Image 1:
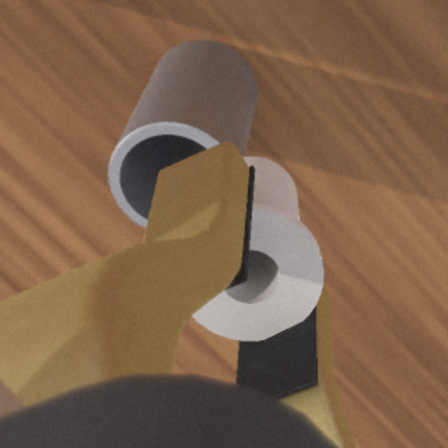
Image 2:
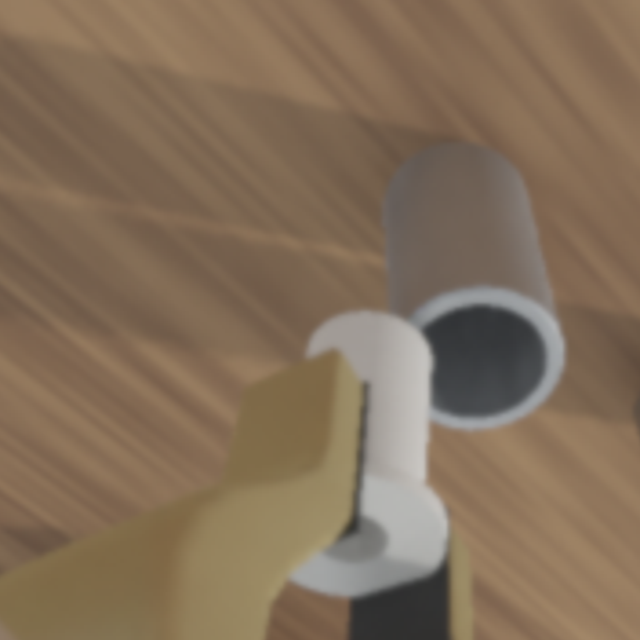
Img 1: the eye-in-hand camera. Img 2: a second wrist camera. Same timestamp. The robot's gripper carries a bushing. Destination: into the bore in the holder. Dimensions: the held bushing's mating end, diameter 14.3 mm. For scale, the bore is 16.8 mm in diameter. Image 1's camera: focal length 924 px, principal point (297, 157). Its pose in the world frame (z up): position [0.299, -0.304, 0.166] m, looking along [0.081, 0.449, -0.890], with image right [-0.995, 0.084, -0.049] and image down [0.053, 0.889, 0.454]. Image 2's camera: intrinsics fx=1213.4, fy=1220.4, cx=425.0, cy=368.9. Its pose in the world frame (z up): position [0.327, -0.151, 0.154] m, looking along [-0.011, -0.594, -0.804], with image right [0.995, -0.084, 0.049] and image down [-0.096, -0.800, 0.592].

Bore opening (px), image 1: (172, 182)
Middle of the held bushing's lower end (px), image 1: (252, 198)
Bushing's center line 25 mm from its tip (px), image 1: (250, 271)
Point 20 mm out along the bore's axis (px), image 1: (147, 250)
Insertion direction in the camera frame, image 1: [0.05, -0.45, 0.89]
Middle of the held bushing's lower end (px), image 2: (369, 358)
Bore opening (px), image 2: (477, 363)
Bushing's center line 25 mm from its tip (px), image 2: (351, 526)
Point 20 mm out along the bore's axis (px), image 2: (493, 475)
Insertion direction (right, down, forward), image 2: [-0.05, -0.59, 0.80]
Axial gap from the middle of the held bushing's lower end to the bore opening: 1 mm
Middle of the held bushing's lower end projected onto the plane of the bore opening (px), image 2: (368, 352)
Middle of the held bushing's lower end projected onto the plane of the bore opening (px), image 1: (252, 195)

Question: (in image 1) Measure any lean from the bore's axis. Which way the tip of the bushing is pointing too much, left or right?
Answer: It points too much to the left.

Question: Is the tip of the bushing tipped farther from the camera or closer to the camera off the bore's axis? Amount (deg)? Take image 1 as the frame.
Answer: Farther, 8°

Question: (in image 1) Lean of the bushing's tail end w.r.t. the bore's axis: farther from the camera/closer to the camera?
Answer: Closer
